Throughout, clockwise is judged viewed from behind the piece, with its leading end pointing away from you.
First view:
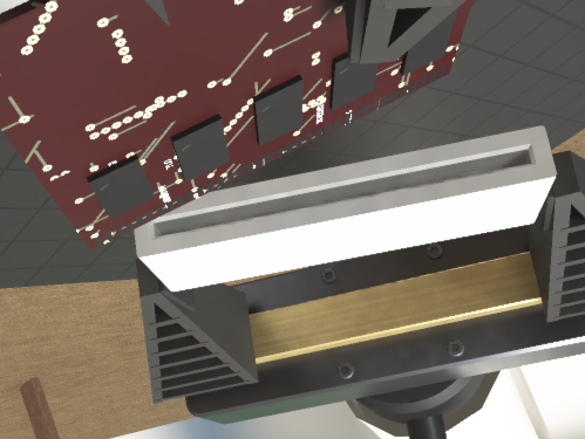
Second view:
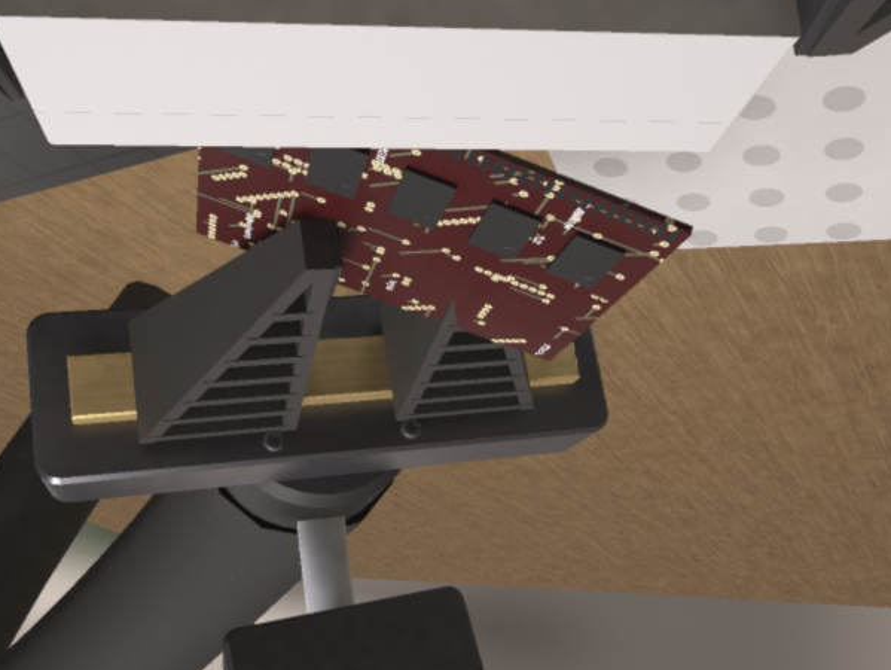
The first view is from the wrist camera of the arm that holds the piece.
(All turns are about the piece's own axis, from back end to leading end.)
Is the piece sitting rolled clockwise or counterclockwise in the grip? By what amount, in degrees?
counterclockwise, 24.8 deg

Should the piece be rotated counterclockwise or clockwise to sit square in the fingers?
clockwise
